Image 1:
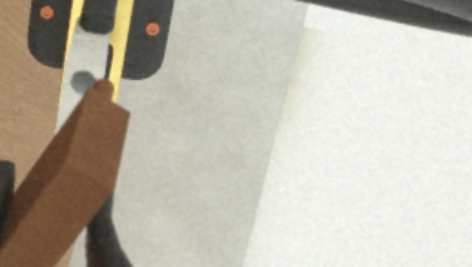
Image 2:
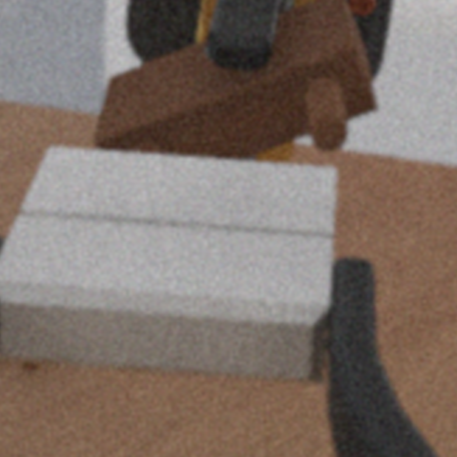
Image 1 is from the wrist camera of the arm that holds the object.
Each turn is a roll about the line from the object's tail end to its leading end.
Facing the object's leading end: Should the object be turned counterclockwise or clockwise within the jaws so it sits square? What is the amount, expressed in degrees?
clockwise, 28.8°
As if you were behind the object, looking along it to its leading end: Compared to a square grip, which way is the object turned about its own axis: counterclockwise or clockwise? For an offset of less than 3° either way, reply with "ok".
clockwise
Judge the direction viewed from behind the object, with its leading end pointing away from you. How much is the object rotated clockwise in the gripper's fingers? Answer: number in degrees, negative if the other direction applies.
28.8
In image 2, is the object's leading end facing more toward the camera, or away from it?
toward
